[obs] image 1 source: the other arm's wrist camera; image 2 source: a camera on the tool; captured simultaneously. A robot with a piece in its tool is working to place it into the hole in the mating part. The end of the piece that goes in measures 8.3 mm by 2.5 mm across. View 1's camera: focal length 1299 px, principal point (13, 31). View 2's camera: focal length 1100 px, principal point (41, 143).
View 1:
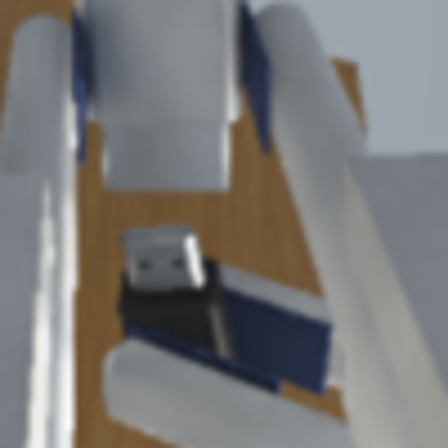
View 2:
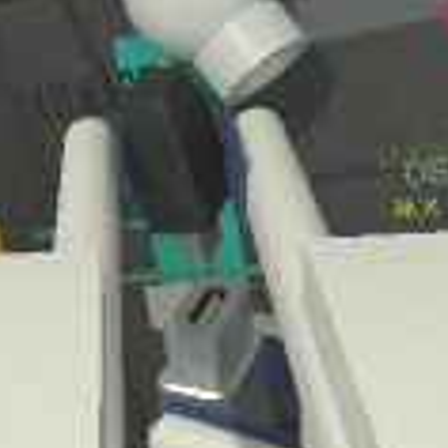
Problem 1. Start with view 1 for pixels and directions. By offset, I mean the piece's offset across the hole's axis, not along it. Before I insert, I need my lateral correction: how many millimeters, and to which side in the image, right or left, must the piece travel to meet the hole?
1 mm, right
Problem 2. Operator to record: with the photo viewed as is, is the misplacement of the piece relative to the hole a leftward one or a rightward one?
Leftward
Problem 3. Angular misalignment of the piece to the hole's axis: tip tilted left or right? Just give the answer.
left
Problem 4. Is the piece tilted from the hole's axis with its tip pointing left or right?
left
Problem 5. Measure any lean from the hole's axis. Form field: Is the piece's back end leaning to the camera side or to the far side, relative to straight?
The back end leans 8.8° to the far side.
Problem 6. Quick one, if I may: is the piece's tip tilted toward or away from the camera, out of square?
Toward
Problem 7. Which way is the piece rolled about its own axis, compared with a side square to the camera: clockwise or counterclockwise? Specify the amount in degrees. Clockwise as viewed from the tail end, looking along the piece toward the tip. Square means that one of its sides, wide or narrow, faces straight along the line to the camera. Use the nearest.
Can't tell exactly from this view: somewhere between 6.0° counterclockwise and 34.0° counterclockwise. I'd look again from closer, or from another side.
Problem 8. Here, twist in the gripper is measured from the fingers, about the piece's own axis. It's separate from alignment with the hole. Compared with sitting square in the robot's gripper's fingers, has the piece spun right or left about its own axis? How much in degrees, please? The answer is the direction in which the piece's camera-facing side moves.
24.4° right
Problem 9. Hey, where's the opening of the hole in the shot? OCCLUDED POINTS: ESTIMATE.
(167, 174)
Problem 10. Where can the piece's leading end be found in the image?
(156, 232)
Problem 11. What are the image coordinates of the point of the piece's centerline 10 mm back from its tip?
(172, 303)
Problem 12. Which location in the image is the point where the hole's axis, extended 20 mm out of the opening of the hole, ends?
(175, 335)
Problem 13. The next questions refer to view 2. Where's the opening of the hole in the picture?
(207, 305)
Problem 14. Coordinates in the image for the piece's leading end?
(207, 253)
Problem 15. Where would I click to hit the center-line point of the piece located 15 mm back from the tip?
(175, 156)
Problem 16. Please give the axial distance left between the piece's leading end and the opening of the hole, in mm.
7
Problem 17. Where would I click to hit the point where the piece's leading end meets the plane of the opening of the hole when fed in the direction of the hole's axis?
(211, 299)
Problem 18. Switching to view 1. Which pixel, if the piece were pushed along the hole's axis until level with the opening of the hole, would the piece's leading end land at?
(154, 174)
